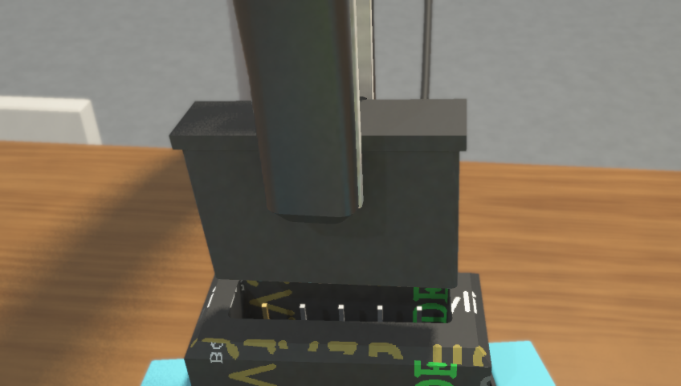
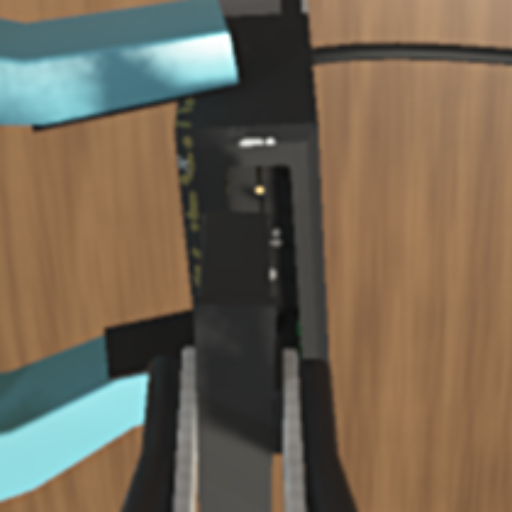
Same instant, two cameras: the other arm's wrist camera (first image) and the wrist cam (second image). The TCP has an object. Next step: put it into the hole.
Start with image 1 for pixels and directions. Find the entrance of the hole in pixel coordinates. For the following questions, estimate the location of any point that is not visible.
(340, 299)
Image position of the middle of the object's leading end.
(337, 264)
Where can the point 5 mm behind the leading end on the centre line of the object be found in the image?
(333, 235)
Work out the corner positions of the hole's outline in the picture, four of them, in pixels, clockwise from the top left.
(239, 278), (449, 281), (452, 323), (226, 318)
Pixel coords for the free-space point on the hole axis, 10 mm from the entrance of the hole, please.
(336, 248)
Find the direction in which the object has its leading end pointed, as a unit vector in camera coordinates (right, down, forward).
[0.08, 0.83, 0.56]
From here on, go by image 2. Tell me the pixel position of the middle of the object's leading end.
(235, 317)
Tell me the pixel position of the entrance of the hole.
(264, 269)
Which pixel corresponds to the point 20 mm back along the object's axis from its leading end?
(234, 410)
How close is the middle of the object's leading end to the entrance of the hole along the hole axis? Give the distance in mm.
10 mm
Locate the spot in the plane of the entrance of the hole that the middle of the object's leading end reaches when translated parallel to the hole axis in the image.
(236, 272)
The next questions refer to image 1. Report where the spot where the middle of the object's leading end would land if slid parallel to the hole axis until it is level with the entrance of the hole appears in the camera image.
(340, 318)
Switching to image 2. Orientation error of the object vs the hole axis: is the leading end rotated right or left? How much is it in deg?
0°
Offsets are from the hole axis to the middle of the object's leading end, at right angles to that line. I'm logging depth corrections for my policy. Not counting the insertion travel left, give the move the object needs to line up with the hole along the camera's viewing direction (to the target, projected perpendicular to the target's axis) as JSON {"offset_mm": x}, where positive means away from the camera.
{"offset_mm": -1}
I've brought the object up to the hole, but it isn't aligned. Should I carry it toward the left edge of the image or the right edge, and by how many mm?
The right edge, 4 mm
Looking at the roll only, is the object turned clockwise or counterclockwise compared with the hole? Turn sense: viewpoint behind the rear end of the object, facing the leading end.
clockwise
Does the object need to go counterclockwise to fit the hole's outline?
Yes
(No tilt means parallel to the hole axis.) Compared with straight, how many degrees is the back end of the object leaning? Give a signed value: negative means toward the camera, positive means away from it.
-2°
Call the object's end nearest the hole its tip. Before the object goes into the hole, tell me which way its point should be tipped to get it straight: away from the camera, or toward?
Toward
